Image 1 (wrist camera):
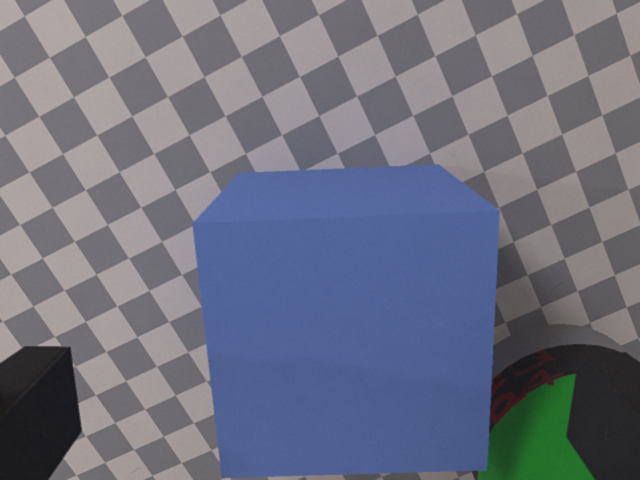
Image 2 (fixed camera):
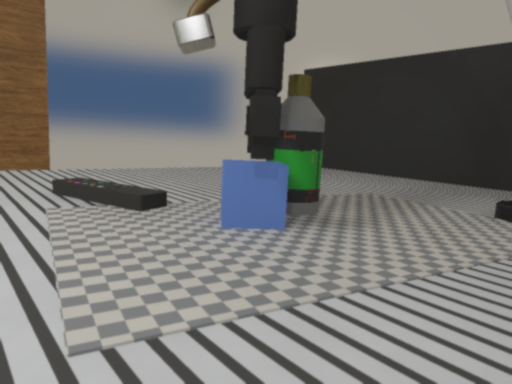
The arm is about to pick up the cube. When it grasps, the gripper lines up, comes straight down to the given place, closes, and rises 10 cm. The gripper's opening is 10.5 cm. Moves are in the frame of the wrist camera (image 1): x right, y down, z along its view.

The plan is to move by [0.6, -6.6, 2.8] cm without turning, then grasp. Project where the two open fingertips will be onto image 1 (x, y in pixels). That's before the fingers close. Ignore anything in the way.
[146, 109] and [546, 112]

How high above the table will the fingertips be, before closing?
2.6 cm

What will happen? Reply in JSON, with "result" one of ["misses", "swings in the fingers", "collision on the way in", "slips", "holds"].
{"result": "misses"}

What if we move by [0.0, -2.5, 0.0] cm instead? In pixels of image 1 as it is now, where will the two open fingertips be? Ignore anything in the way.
[76, 272] and [572, 276]

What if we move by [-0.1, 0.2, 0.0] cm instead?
[70, 401] and [565, 406]

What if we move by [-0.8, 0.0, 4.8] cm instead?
[120, 345] and [469, 349]
